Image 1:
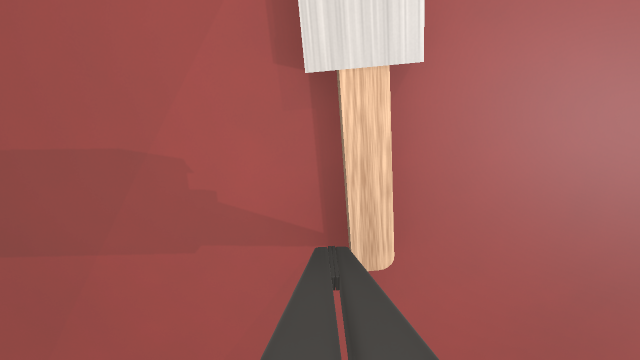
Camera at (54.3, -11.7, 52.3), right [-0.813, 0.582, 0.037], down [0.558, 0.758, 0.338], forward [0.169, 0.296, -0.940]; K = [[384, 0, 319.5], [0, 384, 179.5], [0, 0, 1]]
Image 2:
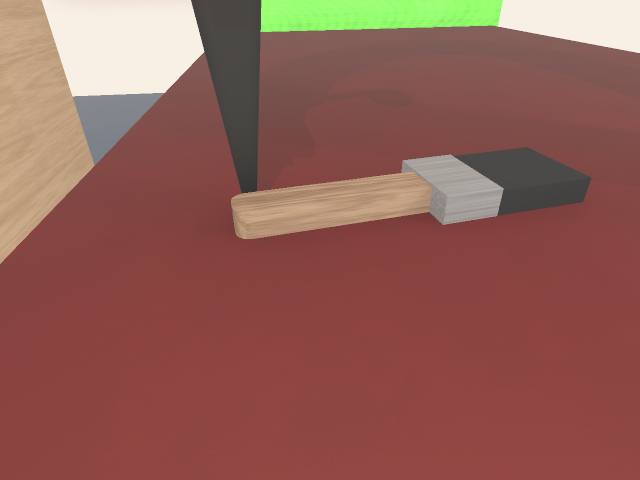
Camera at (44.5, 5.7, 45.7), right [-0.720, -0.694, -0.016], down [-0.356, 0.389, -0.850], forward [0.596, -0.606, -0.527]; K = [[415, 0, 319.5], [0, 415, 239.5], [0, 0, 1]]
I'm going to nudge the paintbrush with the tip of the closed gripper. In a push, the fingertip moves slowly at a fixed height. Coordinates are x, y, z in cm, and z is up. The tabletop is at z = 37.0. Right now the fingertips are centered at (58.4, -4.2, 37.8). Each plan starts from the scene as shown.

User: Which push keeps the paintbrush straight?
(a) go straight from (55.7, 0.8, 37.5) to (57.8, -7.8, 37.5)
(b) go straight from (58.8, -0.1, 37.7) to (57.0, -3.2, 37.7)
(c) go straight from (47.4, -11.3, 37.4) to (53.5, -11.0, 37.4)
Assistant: (b)

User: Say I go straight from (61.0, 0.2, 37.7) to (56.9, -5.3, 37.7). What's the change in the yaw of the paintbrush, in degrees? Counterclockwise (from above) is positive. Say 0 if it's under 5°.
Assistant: 0

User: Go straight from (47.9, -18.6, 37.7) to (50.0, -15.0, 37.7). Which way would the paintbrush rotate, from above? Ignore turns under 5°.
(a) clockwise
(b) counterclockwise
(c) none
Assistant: c

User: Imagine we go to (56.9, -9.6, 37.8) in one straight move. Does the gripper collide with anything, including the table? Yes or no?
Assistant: No

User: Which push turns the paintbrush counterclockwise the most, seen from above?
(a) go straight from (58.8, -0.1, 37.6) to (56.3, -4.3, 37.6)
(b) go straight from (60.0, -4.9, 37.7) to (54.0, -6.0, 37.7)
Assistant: (b)

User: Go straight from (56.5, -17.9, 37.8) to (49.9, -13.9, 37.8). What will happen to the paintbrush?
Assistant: It slides, and turns clockwise by about 20° (seen from above).

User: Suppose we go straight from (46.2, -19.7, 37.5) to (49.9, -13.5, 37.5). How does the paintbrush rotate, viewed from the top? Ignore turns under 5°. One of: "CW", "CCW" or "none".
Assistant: none

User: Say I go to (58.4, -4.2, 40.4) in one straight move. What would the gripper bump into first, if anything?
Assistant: Nothing

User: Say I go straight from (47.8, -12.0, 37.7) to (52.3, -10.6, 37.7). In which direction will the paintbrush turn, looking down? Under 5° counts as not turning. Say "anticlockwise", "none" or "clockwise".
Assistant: anticlockwise

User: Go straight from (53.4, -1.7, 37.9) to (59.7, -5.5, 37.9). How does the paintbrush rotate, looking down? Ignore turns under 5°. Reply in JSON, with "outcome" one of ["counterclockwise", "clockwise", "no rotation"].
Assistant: {"outcome": "clockwise"}

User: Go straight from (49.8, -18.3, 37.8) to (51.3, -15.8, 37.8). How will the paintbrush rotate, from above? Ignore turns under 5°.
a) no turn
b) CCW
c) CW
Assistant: a

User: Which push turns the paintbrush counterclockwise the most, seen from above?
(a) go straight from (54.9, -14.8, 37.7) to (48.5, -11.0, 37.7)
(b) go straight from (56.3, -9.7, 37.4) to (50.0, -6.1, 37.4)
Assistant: (b)
